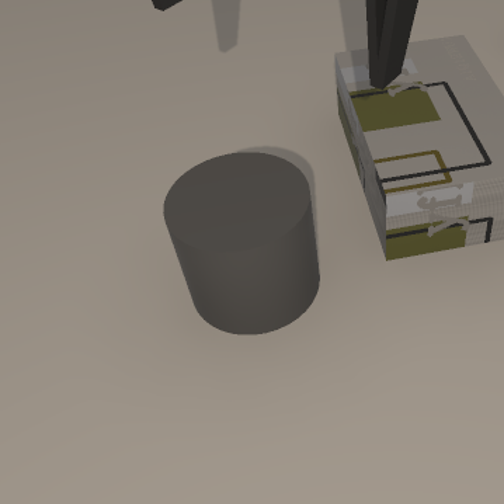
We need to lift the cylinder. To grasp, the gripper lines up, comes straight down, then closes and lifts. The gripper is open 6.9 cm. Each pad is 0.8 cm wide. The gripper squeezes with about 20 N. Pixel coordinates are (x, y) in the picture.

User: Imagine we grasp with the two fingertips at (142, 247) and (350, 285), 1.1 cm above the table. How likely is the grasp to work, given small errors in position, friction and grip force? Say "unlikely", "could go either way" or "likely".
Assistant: likely
